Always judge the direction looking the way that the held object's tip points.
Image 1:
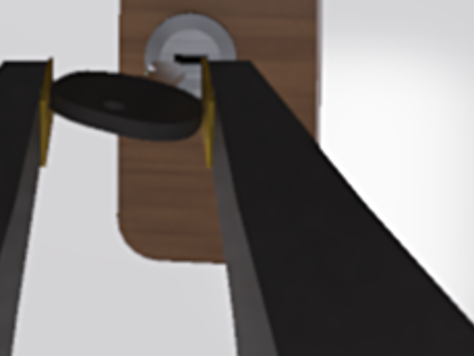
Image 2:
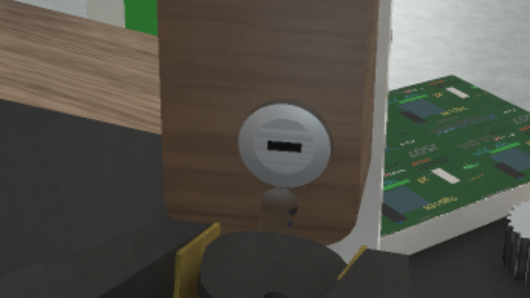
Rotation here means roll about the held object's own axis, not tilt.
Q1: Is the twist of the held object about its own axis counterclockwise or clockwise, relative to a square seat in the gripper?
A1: clockwise

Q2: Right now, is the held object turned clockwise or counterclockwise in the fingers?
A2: clockwise
